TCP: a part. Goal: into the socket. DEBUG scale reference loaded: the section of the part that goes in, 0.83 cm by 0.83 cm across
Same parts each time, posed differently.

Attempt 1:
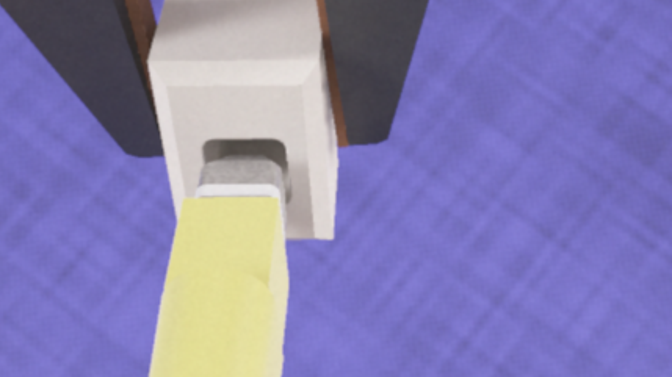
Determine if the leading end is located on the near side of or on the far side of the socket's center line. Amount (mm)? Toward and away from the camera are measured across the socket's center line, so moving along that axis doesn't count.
0.0 mm

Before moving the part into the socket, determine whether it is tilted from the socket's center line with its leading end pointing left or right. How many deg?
0 degrees

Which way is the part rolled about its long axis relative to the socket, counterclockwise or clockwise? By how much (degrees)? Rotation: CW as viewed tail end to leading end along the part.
0 degrees

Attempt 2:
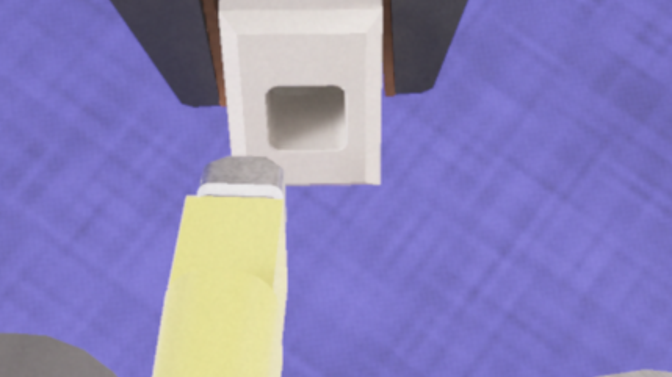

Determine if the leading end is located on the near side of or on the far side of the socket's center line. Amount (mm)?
far side, 0.6 mm

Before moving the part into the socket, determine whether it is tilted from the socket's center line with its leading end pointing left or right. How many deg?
right, 4 degrees

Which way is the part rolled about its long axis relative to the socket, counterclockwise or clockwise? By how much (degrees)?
0 degrees

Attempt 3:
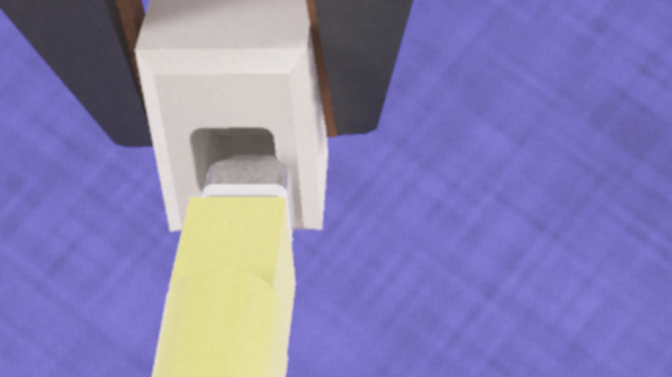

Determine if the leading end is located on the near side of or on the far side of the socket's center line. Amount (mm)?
far side, 0.4 mm

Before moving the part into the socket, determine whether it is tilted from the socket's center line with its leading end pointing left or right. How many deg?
right, 1 degree

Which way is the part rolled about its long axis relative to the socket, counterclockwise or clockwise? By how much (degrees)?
0 degrees

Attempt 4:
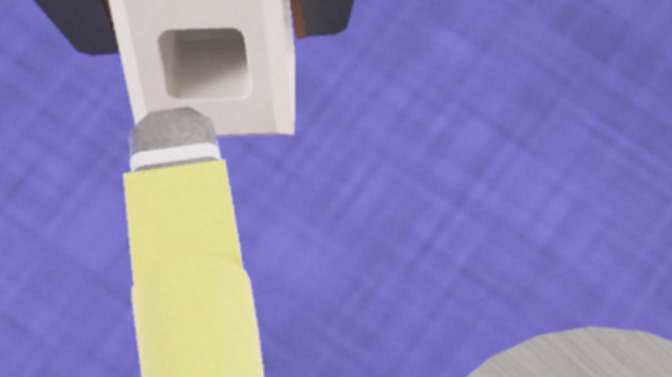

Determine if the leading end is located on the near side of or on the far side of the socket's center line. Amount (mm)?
far side, 2.8 mm

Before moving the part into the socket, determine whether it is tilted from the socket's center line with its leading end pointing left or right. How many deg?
left, 9 degrees

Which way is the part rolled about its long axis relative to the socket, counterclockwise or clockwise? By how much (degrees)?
0 degrees

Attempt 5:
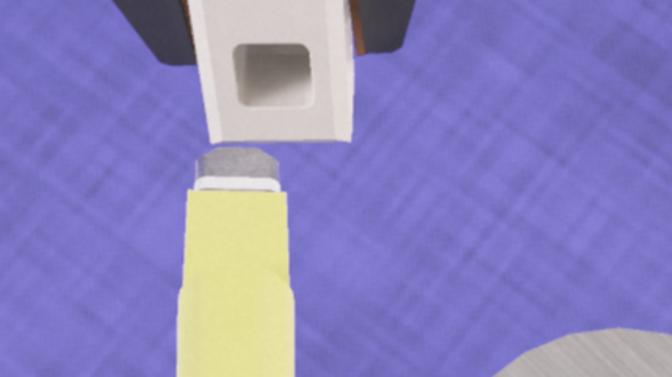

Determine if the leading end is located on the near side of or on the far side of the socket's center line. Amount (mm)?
near side, 0.3 mm

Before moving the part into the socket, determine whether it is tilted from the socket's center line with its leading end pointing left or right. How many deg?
left, 5 degrees

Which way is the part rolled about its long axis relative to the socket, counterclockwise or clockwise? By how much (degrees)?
clockwise, 7 degrees
